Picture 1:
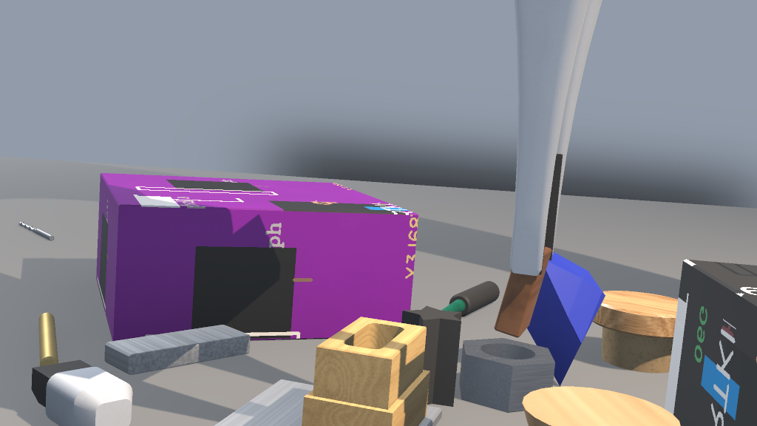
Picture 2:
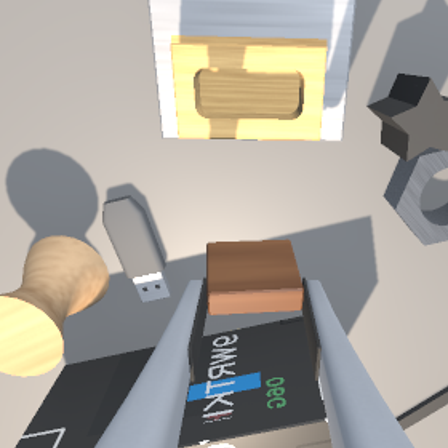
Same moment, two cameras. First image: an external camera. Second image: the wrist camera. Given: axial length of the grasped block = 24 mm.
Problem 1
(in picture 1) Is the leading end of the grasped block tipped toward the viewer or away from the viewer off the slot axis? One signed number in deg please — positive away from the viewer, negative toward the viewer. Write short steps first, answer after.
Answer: Leading end at (511, 327)
10 mm back along its center line: (521, 294)
If it were straight, that would be at (515, 293)
The difference has a component of 0.3 px away from the viewer
At about 0.77 px/mm, that's 0.3 / 0.77 = 0.4 mm
Its rear end leans asin(0.4 / 10) = 2° that way, so its leading end points toward the viewer
Answer: -2
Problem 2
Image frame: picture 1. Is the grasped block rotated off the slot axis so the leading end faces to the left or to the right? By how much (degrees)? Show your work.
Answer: Leading end at (511, 327)
10 mm back along its center line: (521, 294)
If it were straight, that would be at (515, 293)
The difference has a component of 6.7 px to the right
At about 3.53 px/mm, that's 6.7 / 3.53 = 1.9 mm
Its rear end leans asin(1.9 / 10) = 11° that way, so its leading end points to the left
Answer: Left, 11°
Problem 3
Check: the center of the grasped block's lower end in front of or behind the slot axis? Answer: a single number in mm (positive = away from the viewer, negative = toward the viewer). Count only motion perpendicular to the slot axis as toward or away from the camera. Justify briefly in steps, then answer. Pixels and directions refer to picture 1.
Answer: Leading end at (511, 327), slot at (374, 335)
Gap along the axis ≈ 8.7 mm
Pushed straight in, it lands at (509, 357)
Its miss has a component of 7.8 px toward the viewer
Scale that way ≈ 0.91 px/mm
Offset = 7.8 / 0.91 = 8.6 mm
Answer: -8.6
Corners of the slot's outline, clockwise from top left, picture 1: (340, 343), (370, 322), (406, 327), (379, 350)
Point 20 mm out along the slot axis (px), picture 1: (380, 270)
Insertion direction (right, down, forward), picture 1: [-0.08, 0.99, 0.13]
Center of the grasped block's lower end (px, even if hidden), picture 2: (249, 250)
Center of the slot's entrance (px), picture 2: (249, 94)
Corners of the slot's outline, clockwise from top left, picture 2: (192, 67), (305, 69), (302, 120), (195, 118)
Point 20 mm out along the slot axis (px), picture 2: (248, 101)
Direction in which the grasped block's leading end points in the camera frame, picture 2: [-0.11, -0.66, 0.75]
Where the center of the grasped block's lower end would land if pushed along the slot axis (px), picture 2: (249, 240)
